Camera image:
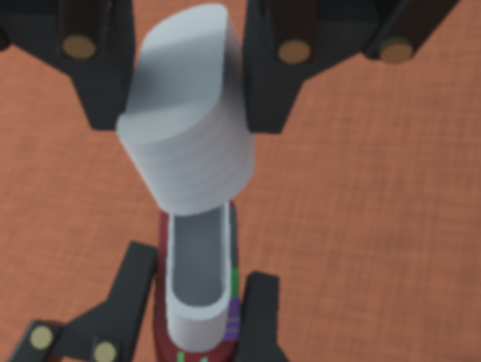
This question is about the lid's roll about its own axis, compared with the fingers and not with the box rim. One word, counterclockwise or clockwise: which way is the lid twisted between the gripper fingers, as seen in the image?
clockwise

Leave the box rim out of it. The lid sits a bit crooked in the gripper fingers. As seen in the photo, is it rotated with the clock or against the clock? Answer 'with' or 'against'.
with

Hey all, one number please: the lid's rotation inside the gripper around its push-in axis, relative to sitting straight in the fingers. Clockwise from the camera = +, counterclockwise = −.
4°

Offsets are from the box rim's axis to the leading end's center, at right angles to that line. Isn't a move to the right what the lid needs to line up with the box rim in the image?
No

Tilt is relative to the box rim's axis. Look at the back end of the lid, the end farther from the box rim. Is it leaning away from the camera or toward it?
Away

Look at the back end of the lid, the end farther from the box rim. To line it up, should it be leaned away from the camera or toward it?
Toward it

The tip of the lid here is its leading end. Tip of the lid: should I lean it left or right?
Left.

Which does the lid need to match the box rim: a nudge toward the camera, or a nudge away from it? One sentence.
It needs a nudge toward the camera.

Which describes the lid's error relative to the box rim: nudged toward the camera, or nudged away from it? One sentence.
It's nudged away from the camera.

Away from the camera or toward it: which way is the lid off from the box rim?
away
